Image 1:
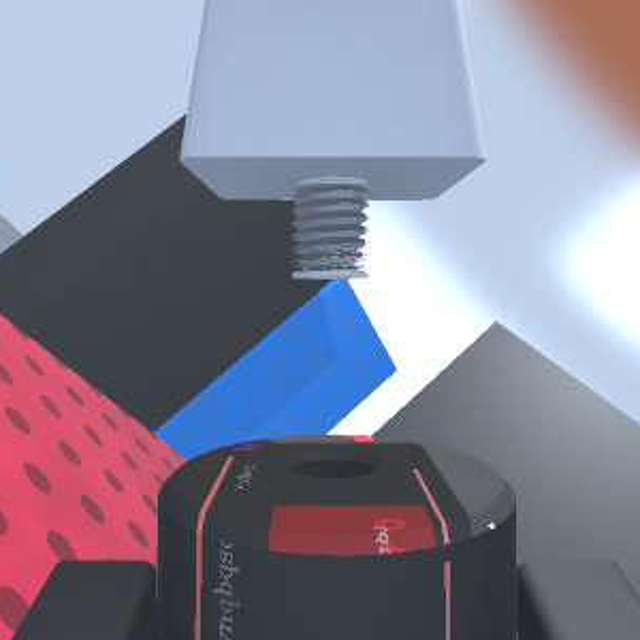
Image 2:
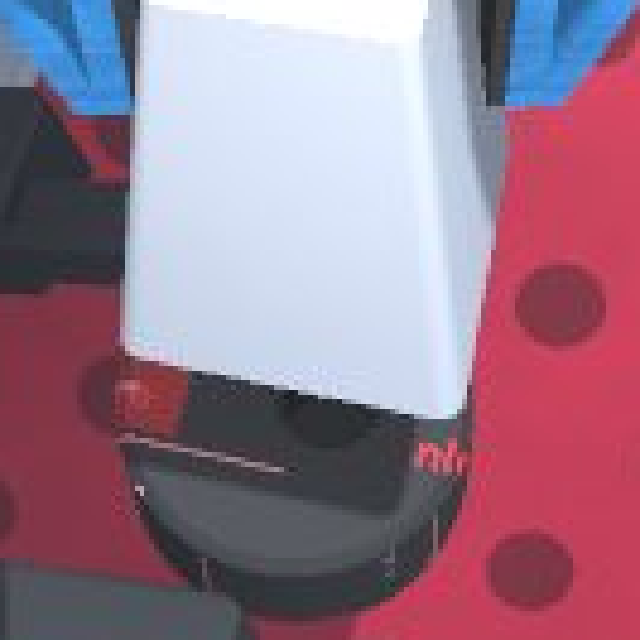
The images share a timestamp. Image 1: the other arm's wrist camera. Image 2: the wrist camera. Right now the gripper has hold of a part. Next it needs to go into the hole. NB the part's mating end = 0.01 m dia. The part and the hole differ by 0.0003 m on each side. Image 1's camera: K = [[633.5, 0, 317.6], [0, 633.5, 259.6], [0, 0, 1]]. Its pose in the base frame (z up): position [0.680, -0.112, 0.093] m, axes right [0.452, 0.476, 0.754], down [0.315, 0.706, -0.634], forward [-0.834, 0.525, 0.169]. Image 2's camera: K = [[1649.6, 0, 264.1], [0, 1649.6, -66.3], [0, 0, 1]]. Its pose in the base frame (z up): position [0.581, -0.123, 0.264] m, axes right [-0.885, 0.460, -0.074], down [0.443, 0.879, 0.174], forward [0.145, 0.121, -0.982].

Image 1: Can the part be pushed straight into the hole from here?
Yes. It's lined up and straight, so guide it straight in.
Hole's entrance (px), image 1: (332, 462)
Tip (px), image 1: (330, 278)
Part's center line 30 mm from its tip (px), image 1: (330, 42)
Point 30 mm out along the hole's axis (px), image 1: (332, 220)
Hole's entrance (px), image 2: (329, 393)
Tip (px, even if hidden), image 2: (325, 294)
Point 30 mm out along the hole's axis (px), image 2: (323, 261)
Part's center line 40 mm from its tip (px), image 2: (313, 63)
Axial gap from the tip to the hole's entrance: 2.27 cm
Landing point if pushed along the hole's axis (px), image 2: (329, 391)
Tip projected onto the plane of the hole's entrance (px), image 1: (330, 462)
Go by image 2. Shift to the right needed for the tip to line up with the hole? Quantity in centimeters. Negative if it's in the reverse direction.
-0.01
